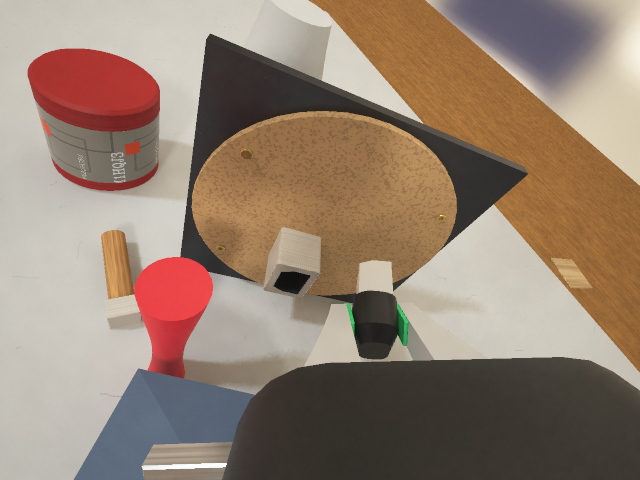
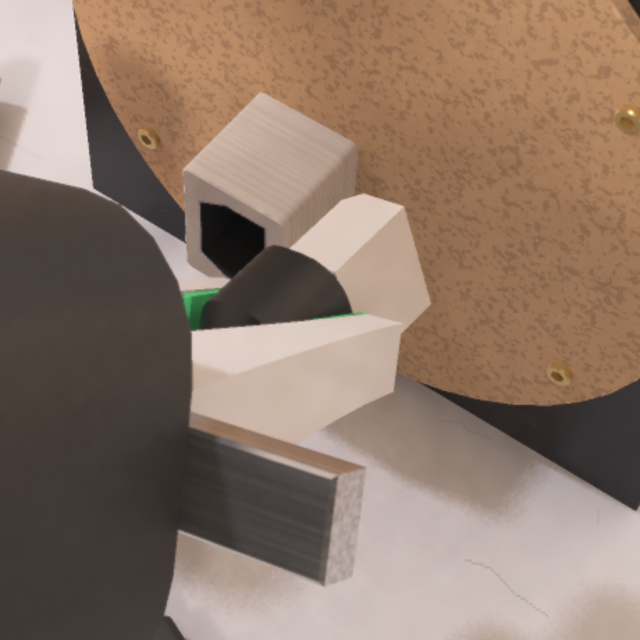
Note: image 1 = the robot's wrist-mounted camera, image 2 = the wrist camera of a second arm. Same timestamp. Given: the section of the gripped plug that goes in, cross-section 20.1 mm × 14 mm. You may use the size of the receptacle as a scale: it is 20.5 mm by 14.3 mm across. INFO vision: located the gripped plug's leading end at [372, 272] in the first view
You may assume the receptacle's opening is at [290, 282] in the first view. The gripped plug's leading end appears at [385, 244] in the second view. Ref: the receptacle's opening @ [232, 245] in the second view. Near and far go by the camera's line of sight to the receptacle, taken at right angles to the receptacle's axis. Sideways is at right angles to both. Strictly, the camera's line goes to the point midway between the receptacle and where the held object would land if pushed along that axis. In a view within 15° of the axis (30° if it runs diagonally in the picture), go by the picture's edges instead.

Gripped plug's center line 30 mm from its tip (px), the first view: [373, 332]
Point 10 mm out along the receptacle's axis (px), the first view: [289, 299]
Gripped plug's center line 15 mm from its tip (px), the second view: [326, 300]
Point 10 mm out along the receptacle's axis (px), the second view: [198, 281]
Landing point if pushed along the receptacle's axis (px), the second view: [392, 236]
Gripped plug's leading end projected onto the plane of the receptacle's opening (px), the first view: [372, 269]
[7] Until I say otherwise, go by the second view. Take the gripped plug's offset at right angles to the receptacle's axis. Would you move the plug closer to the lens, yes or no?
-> No
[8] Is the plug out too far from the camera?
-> No
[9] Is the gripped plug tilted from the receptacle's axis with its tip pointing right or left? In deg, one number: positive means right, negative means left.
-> 4
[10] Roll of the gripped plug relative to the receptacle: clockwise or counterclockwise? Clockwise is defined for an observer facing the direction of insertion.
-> Counterclockwise
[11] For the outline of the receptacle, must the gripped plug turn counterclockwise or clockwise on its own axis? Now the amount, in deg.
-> Clockwise, 22°
